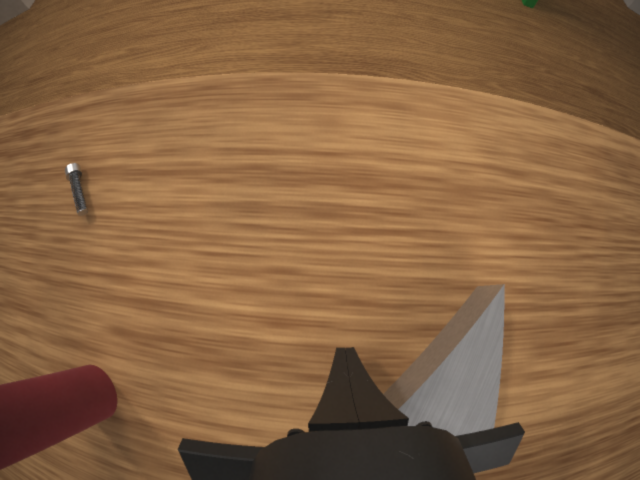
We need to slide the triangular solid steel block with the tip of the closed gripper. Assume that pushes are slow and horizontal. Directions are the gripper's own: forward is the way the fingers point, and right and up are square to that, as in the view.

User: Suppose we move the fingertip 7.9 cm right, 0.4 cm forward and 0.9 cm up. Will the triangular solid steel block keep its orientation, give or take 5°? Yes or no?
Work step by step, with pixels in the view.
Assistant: The push goes from [344, 354] to [495, 323].
In the view, it goes mostly right.
The center of mass is at [451, 386].
The push's line passes above the center of mass.
Pushing right, above the center of mass, turns it clockwise.
Answer: No
